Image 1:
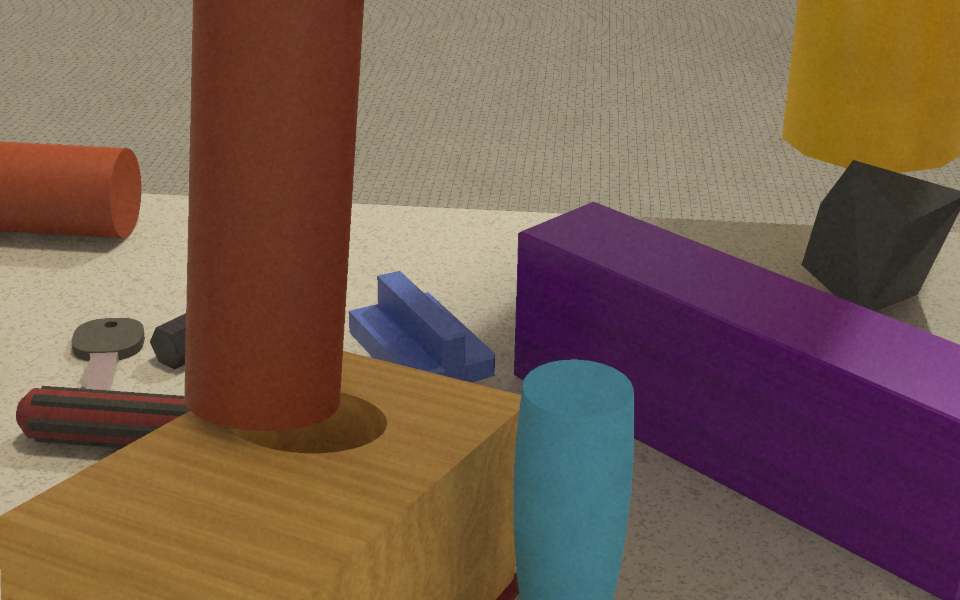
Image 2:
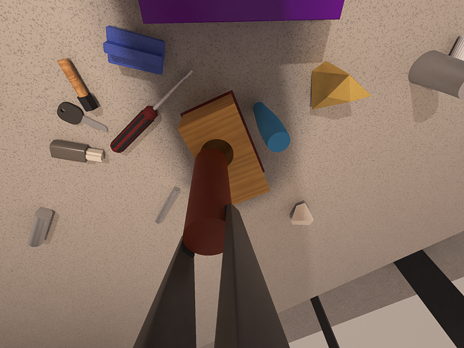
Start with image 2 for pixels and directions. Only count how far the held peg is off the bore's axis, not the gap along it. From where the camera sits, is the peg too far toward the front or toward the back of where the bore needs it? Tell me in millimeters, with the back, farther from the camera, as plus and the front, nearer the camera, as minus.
+7 mm

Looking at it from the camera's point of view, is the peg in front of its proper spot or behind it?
behind

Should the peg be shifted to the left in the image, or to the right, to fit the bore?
It should be shifted to the right.

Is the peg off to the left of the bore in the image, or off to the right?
It's off to the left.
